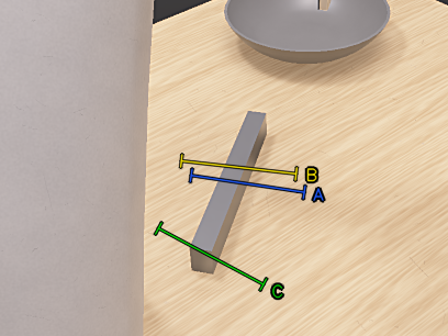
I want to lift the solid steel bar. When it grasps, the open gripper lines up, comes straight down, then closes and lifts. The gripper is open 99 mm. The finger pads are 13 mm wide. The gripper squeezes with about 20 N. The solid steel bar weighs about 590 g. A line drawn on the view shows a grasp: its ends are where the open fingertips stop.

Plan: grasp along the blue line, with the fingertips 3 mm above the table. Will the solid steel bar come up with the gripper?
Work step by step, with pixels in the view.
Open fingertips: (191, 175) and (304, 192)
Way in: clear.
The fingers overlap it by 21 mm from their tips.
Width at the pads: 17 mm
Once gripped, the pads press on it head-on.
Weight: about 590 g
Center of mass: (232, 184), 14 mm horizontally from the middle of where it's gripped
The pads can hold that.
Answer: Yes
